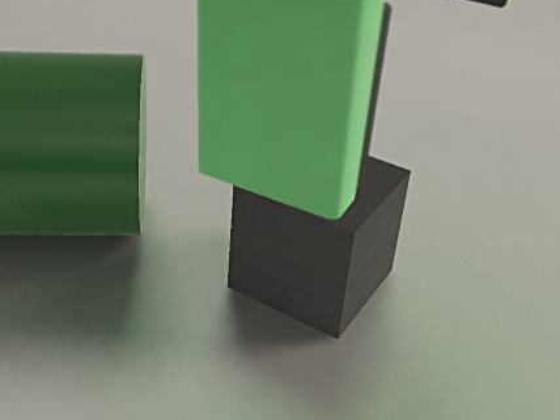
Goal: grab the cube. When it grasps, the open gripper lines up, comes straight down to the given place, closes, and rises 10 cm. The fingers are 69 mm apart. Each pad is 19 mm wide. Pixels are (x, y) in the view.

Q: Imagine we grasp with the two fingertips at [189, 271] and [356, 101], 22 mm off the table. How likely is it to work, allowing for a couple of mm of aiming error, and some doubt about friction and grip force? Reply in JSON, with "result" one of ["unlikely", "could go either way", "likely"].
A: {"result": "could go either way"}
